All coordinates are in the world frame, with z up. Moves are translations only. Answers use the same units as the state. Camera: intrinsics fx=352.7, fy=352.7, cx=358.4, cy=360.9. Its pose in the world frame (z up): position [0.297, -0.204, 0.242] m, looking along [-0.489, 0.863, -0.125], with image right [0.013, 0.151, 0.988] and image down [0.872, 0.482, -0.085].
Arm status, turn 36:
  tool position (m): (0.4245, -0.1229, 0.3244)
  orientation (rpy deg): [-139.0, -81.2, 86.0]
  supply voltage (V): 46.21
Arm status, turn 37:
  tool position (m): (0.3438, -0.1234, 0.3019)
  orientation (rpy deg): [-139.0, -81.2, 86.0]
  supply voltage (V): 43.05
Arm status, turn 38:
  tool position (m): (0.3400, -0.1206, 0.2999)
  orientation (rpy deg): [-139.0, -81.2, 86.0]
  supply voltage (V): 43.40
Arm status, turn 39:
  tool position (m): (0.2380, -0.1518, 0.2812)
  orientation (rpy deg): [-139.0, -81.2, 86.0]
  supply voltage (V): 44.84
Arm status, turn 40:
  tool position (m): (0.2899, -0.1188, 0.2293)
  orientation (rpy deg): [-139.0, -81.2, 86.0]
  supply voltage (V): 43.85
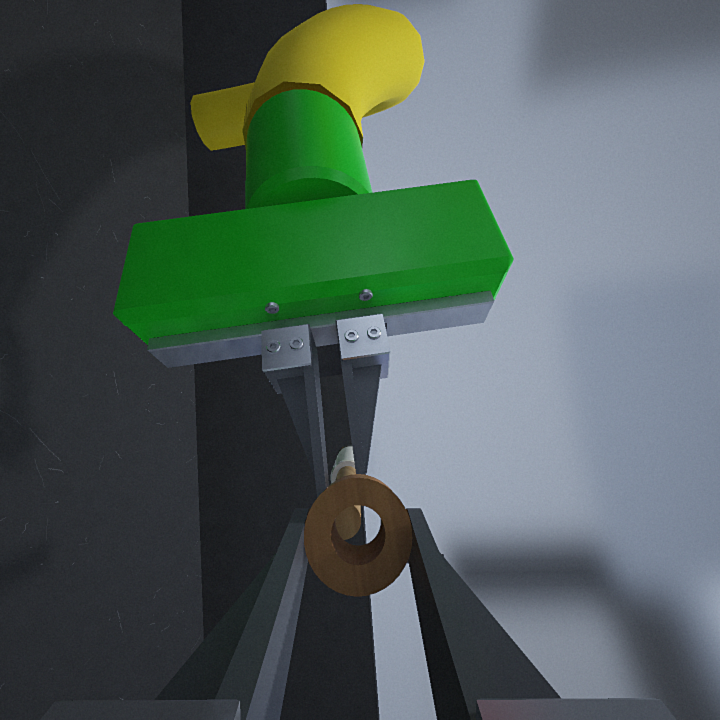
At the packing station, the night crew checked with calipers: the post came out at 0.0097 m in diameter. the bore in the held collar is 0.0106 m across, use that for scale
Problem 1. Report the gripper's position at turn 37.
(0.3438, -0.1234, 0.3019)
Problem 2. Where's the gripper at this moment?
(0.2899, -0.1188, 0.2293)
